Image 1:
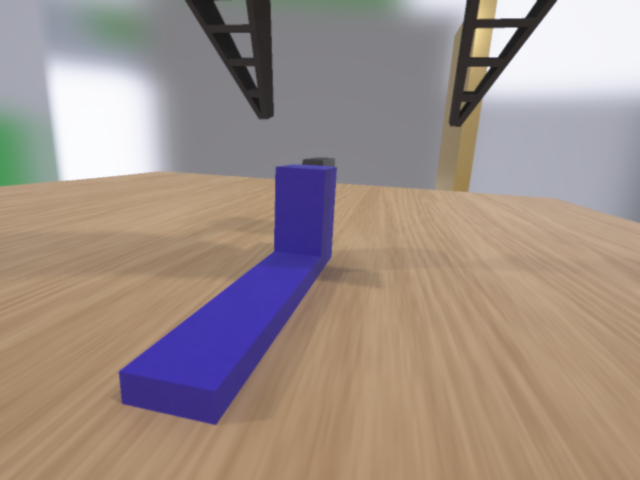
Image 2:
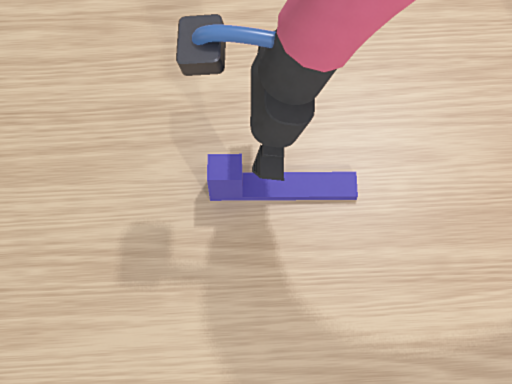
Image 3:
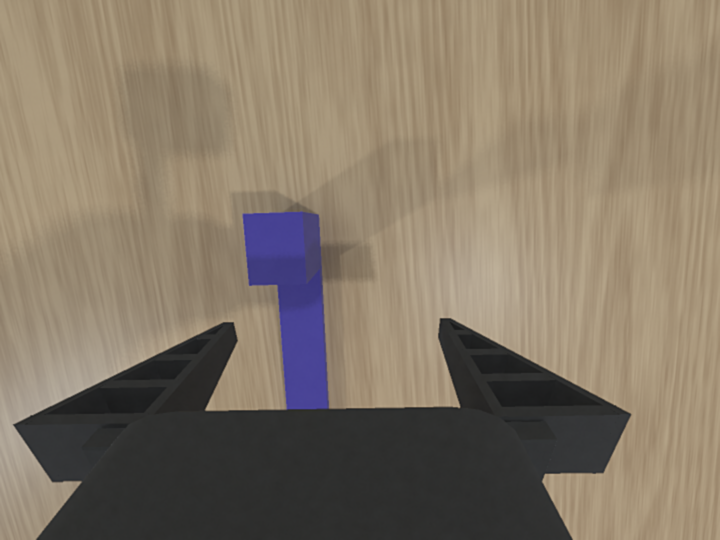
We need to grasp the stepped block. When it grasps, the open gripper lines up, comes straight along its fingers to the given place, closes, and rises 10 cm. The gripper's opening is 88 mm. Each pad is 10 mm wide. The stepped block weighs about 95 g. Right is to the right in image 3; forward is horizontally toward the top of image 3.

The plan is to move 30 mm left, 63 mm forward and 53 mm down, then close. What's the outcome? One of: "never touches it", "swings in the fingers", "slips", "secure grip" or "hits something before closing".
secure grip

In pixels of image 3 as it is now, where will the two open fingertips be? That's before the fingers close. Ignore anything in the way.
[213, 193] and [366, 190]

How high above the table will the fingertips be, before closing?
33 mm
